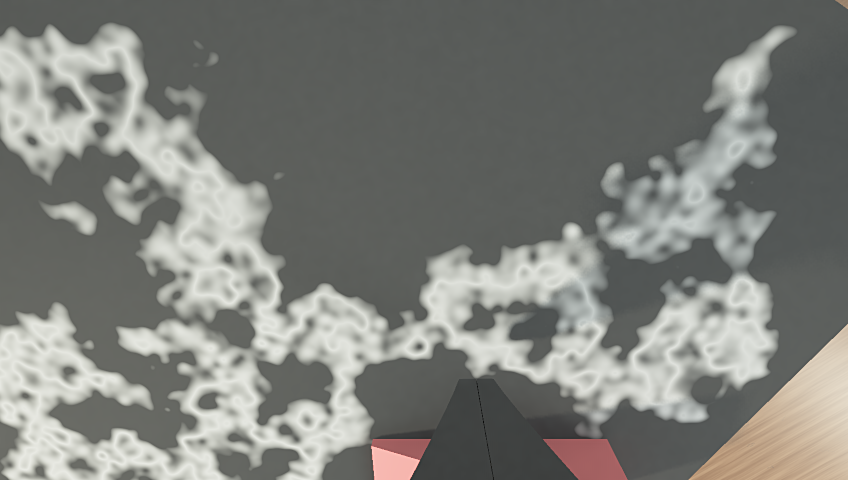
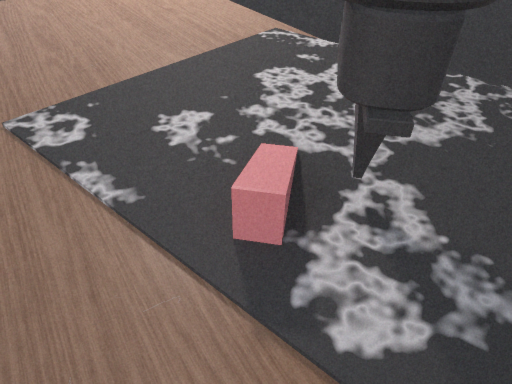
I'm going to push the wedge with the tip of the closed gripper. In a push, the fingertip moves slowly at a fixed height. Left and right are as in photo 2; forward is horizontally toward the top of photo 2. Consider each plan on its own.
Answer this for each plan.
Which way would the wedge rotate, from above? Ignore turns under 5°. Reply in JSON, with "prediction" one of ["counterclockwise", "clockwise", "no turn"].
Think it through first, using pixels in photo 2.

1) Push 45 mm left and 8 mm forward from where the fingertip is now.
Center of mass: (267, 186)
Path: (356, 173) to (271, 163)
Looking along the push, its line passes 17 mm right of the center of mass.
Pushing on the right turns it counterclockwise.
Answer: {"prediction": "counterclockwise"}

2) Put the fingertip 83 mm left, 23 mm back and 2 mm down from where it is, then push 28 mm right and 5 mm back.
Center of mass: (267, 186)
Path: (194, 202) to (253, 210)
Looking along the push, its line passes 20 mm right of the center of mass.
Pushing on the right turns it counterclockwise.
Answer: {"prediction": "counterclockwise"}

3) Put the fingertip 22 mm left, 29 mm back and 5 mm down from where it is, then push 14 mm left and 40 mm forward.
Center of mass: (267, 186)
Path: (322, 217) to (287, 168)
Looking along the push, its line passes 18 mm right of the center of mass.
Pushing on the right turns it counterclockwise.
Answer: {"prediction": "counterclockwise"}
